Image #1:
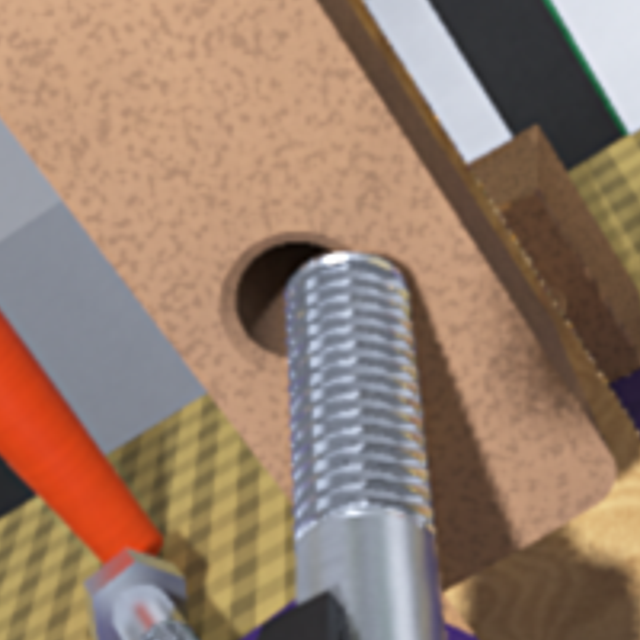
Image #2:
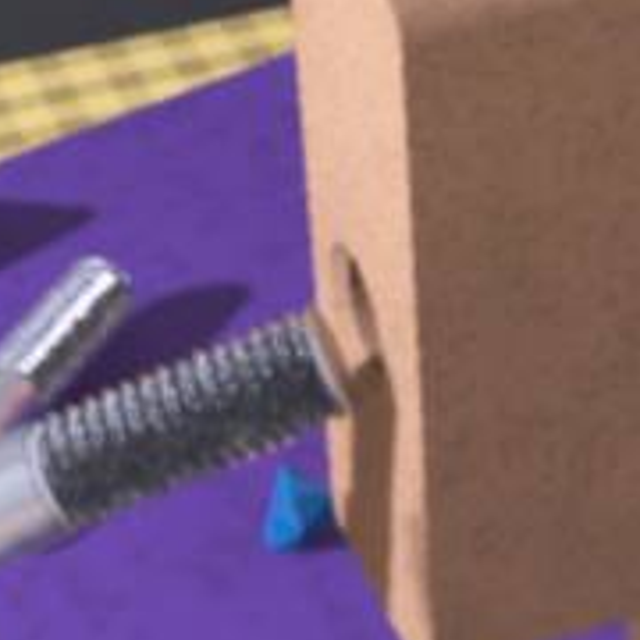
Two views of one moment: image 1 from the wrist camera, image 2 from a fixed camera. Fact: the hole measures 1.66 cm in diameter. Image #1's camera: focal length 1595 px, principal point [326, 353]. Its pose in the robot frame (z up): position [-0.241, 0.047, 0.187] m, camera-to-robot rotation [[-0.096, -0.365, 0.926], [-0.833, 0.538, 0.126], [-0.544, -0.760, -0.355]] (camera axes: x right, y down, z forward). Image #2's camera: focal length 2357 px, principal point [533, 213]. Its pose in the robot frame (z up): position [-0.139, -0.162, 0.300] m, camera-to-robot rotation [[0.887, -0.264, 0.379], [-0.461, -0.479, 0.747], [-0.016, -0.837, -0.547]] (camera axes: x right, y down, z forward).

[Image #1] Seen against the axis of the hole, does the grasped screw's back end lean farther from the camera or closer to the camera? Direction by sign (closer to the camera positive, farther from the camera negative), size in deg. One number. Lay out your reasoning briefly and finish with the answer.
Leading end at [347, 293]
50 mm back along its center line: [371, 634]
If it were straight, that would be at [373, 482]
The difference has a component of 172.9 px farther from the camera
At about 8.56 px/mm, that's 172.9 / 8.56 = 20.2 mm
Its back end leans asin(20.2 / 50) = 24° that way, so its leading end points closer to the camera
Answer: -24
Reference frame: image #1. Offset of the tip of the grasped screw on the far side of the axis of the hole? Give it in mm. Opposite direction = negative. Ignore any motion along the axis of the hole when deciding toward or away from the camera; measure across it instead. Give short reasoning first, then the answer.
Image #1: leading end at [347, 293], hole at [298, 306]
Image #2: leading end at [335, 358], hole at [355, 317]
Let g be the gap along the axis, d the offset away from image #1's camera, and s the offset to the right in image #1
s ≈ 6.4 mm
In image #1 it looks -1.2 mm out along the axis: 0.37 g + 0.93 d - 0.04 s = -1.2
In image #2 it looks 3.7 mm out along the axis: 0.97 g + 0.22 d - 0.11 s = 3.7
Solving: g = 5.2 mm, d = -3.1 mm
Answer: -3.1
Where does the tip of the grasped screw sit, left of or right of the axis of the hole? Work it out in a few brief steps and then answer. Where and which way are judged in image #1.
Leading end at [347, 293], hole at [298, 306]
Gap along the axis ≈ 5.3 mm
Pushed straight in, it lands at [345, 278]
Its miss has a component of 49.1 px right
Scale that way ≈ 7.71 px/mm
Offset = 49.1 / 7.71 = 6.4 mm
Answer: Right
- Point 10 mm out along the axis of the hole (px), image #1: [300, 336]
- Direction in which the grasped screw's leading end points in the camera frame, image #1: [-0.04, -0.74, 0.67]
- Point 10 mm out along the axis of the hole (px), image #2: [282, 336]
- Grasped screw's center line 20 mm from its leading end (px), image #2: [192, 418]
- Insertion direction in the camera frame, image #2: [0.92, -0.23, 0.33]
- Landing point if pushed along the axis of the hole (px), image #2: [374, 347]
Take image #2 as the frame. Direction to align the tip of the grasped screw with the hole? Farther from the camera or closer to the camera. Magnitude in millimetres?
5.6 mm farther
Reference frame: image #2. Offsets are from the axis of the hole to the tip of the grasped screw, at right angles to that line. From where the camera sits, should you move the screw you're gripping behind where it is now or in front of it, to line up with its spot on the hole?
Behind
